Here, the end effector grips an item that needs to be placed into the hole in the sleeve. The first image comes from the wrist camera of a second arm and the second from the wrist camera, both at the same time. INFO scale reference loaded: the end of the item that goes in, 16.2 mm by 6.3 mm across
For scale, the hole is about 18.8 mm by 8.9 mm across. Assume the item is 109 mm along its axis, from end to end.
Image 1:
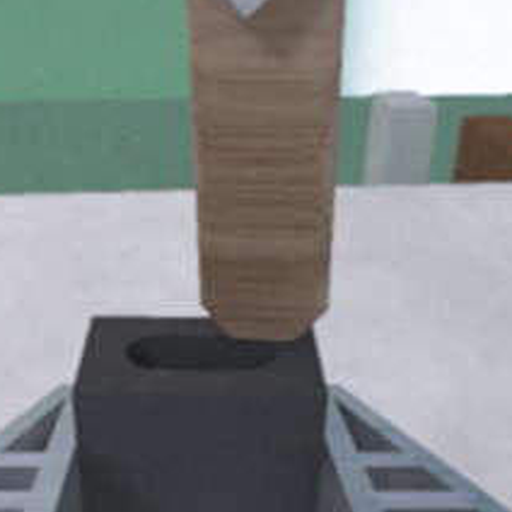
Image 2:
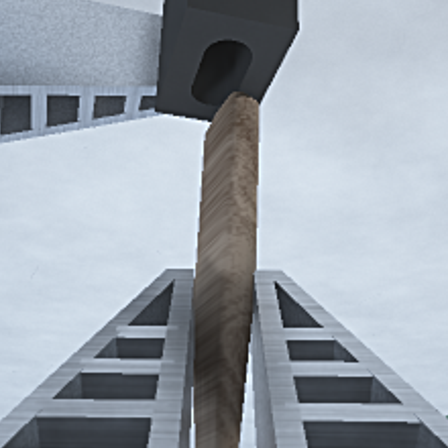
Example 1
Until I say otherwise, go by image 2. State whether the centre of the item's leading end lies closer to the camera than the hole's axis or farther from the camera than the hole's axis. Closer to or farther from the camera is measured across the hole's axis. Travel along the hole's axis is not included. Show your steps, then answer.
Image 2: leading end at (232, 106), hole at (220, 74)
Image 1: leading end at (263, 332), hole at (200, 352)
Let g be the gap along the axis, d the offset away from image 2's camera, and s the offset to the right in image 2
s ≈ 2.4 mm
In image 2 it looks 6.0 mm out along the axis: 0.77 g + 0.64 d - 0.01 s = 6.0
In image 1 it looks 8.1 mm across the axis (right is positive): 0.97 d - 0.25 s = 8.1
Solving: g = 0.4 mm, d = 9.0 mm
Answer: Farther
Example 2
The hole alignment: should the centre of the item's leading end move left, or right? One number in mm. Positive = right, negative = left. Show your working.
Leading end at (232, 106), hole at (220, 74)
Gap along the axis ≈ 0.5 mm
Pushed straight in, it lands at (232, 104)
Its miss has a component of 12.4 px right
Scale that way ≈ 5.21 px/mm
Offset = 12.4 / 5.21 = 2.4 mm
Answer: -2.4
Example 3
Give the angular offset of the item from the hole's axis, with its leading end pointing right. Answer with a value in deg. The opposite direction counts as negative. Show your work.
Leading end at (232, 106)
50 mm back along its center line: (221, 344)
If it were straight, that would be at (225, 349)
The difference has a component of 5.1 px left
At about 5.97 px/mm, that's 5.1 / 5.97 = 0.9 mm
Its back end leans asin(0.9 / 50) = 1° that way, so its leading end points right
Answer: 1
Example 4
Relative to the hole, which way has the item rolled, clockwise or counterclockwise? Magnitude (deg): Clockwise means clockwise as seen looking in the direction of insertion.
11 degrees clockwise
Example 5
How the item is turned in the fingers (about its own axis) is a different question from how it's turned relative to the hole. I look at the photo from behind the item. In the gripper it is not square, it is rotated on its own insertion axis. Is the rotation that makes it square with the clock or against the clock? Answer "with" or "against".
against
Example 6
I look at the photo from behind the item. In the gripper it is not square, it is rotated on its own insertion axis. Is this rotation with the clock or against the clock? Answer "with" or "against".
with
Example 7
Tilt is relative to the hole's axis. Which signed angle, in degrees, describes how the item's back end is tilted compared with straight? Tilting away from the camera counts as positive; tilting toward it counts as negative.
-3°
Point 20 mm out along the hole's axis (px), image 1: (201, 194)
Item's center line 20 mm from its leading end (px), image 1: (264, 179)
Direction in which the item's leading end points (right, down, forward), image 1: [0.05, 0.82, 0.57]
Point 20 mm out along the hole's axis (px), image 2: (217, 166)
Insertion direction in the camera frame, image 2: [0.04, -0.92, 0.40]
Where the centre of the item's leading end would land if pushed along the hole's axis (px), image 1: (263, 335)
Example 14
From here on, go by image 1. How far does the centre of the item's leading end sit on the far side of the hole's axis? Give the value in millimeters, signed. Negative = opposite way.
4.8
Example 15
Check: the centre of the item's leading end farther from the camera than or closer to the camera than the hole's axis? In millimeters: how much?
4.8 mm farther
